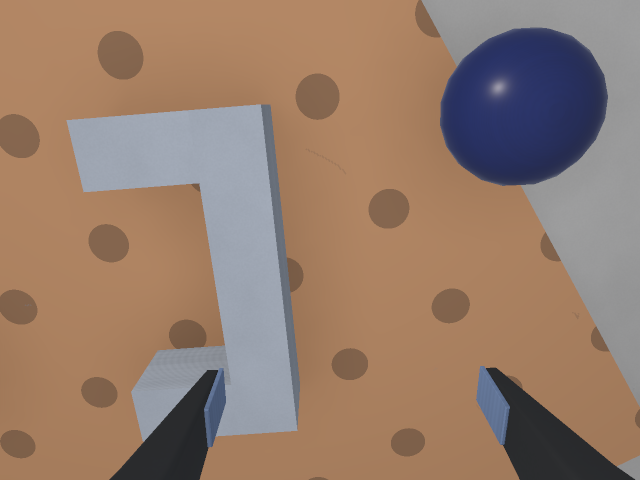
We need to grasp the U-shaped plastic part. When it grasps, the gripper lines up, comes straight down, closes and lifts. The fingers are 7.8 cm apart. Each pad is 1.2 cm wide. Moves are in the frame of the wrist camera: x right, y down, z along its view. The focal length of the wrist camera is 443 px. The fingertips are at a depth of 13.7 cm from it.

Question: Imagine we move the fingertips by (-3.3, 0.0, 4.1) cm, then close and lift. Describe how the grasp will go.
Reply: The fingers miss it, and close on air.

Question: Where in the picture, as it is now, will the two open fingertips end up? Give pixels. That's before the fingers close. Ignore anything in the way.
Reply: (163, 350) and (358, 348)

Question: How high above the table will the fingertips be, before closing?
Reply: 3.8 cm

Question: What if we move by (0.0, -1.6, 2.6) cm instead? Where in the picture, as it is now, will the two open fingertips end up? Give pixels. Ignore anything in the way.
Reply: (240, 317) and (452, 315)

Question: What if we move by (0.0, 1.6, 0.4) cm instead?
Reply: (228, 431) and (472, 429)

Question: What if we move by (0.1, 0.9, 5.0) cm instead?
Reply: (252, 367) and (437, 366)

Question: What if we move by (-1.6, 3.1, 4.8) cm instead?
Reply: (210, 421) and (397, 419)

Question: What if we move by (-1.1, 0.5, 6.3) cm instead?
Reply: (229, 351) and (403, 349)

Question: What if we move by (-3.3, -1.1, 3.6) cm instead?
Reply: (160, 326) and (360, 324)
